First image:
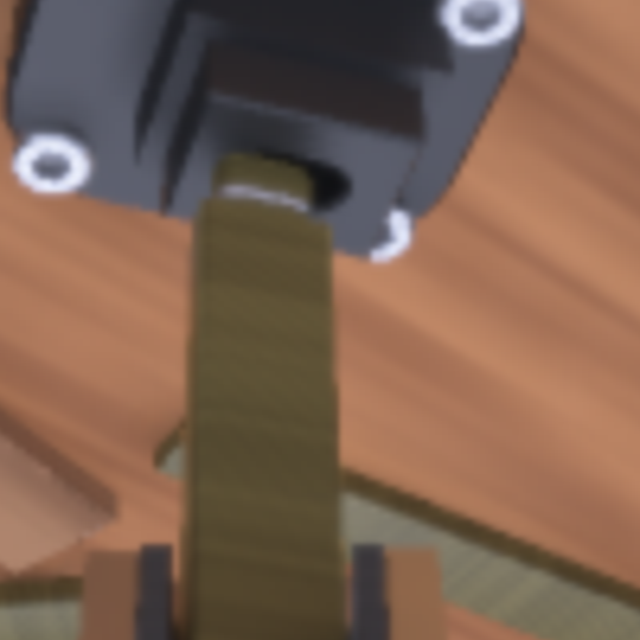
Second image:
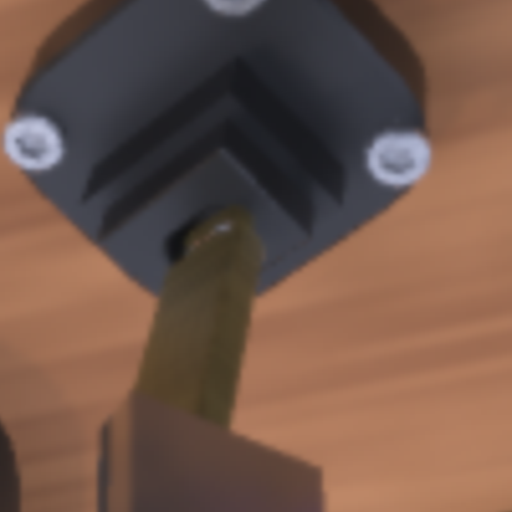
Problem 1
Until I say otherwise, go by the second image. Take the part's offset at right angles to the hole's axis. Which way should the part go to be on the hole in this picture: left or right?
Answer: left
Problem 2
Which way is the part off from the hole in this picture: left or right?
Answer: right
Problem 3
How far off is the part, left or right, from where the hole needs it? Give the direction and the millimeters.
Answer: 1.7 mm right
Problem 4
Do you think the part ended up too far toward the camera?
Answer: Yes
